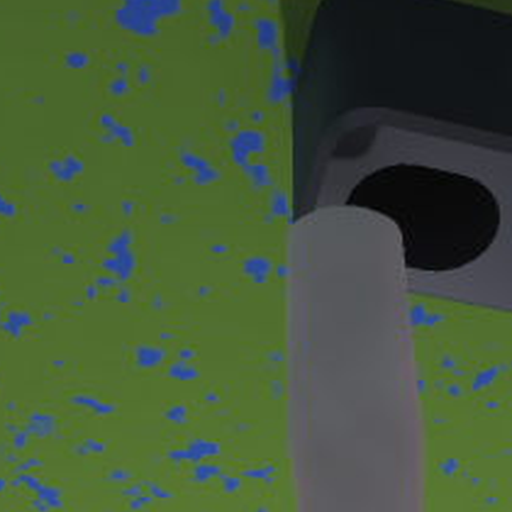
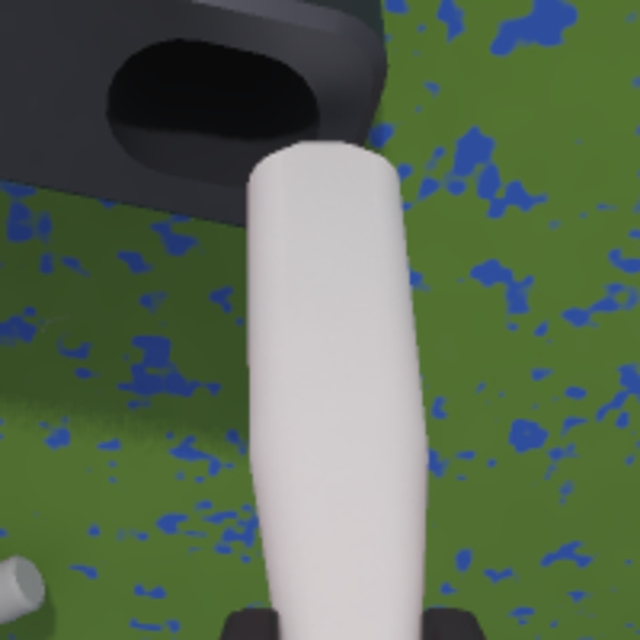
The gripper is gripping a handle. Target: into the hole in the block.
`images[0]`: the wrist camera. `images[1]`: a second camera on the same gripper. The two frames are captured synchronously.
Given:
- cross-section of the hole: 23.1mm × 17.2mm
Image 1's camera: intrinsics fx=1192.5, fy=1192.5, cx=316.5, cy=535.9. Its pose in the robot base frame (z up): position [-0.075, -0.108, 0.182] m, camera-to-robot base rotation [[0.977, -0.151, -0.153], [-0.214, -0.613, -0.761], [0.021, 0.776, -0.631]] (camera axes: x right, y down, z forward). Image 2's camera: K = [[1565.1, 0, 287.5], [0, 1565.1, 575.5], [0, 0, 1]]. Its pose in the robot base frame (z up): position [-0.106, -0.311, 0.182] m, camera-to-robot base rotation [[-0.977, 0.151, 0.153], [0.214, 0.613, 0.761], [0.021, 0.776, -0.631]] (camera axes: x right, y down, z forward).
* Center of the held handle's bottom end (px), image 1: (343, 224)
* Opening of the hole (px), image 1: (421, 219)
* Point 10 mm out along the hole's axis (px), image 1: (426, 263)
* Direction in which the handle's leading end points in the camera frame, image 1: [-0.02, -0.78, 0.63]
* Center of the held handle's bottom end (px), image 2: (322, 166)
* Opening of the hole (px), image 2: (213, 116)
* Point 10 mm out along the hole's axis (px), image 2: (212, 173)
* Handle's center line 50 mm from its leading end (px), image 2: (342, 518)
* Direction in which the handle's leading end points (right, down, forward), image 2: [-0.02, -0.78, 0.63]
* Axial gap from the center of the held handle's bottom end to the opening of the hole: 0.5 cm
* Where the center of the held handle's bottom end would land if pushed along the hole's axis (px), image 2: (320, 138)
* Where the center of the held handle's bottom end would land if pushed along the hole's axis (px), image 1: (342, 203)

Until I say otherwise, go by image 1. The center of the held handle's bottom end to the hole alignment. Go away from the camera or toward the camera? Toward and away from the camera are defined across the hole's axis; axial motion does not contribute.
Away

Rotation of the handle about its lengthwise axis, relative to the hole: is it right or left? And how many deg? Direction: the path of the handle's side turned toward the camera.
Left, 13 degrees

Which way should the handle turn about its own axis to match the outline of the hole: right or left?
Right

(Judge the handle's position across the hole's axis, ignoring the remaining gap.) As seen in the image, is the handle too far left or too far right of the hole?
Too far left

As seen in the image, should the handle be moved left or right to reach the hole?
Right

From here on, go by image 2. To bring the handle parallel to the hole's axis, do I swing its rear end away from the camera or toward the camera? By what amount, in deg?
0 degrees
